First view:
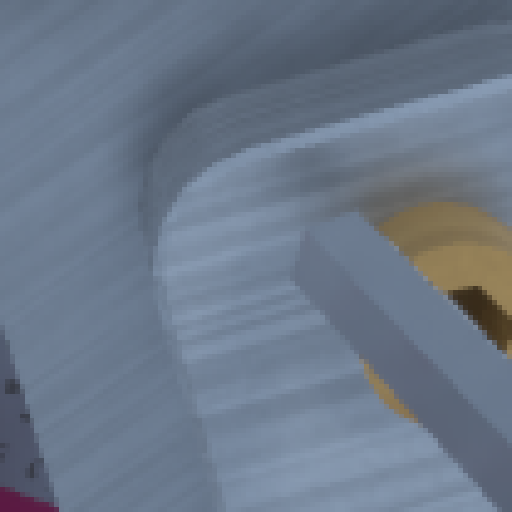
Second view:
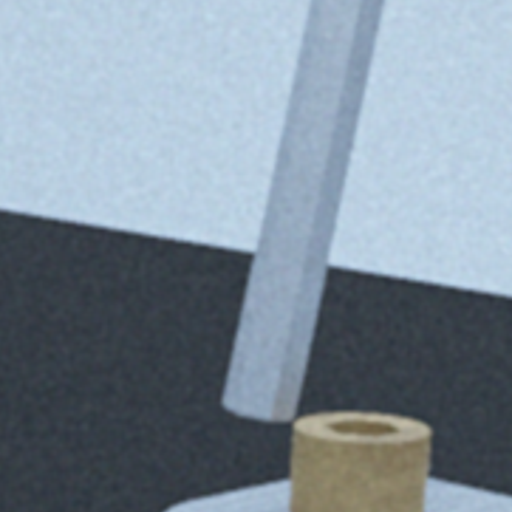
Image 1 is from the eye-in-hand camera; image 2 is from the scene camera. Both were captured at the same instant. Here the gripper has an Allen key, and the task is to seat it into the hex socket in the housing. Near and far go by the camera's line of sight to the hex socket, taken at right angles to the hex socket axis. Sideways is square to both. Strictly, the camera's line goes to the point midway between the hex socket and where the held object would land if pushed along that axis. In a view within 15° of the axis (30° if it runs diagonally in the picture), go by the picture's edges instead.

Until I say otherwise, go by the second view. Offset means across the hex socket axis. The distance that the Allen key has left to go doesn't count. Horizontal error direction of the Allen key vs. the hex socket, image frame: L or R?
L
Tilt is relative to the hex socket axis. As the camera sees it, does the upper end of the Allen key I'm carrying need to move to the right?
No
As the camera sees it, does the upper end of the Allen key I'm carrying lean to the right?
Yes
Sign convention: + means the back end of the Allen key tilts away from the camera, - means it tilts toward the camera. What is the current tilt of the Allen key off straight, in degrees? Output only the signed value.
+6
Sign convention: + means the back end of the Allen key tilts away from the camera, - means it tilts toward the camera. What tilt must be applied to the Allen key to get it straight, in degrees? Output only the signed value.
-6
